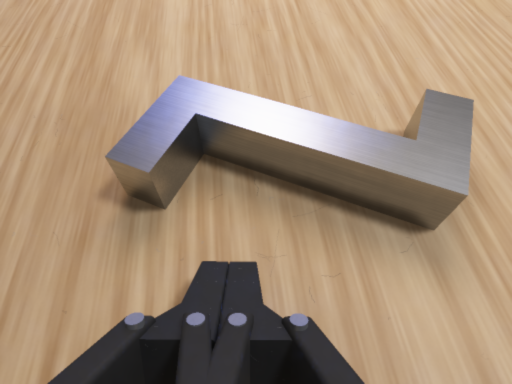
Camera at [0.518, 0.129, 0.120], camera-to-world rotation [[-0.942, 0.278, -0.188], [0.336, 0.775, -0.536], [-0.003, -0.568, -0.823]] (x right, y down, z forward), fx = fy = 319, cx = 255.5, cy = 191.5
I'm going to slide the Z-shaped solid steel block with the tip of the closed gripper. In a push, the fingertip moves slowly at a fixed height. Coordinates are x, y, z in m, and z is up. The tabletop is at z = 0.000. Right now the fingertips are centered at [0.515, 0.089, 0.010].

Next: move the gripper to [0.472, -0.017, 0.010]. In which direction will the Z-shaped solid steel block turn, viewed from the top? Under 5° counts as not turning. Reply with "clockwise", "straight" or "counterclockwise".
clockwise

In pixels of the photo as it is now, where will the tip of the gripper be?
[246, 78]

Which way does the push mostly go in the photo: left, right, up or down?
up

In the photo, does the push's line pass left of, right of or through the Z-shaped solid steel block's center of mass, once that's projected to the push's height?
Left of it
